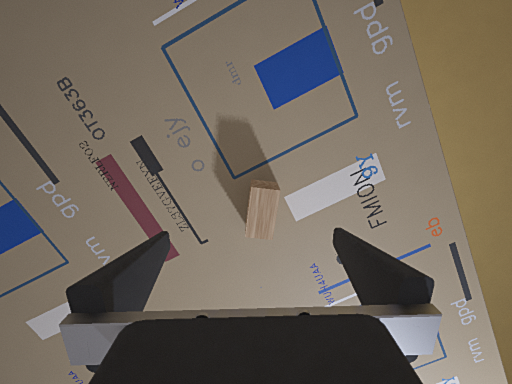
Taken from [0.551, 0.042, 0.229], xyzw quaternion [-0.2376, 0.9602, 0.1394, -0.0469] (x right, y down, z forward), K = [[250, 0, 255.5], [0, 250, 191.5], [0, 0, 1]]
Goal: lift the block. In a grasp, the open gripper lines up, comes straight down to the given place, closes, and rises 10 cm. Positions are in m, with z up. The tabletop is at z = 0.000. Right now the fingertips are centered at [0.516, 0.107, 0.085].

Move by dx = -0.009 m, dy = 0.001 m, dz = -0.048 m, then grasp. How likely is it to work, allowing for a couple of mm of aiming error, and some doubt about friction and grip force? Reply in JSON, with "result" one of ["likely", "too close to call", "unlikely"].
{"result": "unlikely"}

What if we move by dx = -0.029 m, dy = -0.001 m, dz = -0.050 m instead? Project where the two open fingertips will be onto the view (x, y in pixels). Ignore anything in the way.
[220, 224] and [343, 222]

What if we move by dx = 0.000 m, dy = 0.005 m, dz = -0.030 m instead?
[179, 226] and [316, 223]

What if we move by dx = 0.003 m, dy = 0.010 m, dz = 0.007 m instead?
[156, 256] and [323, 252]

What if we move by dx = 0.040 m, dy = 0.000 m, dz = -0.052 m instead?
[142, 188] and [271, 186]
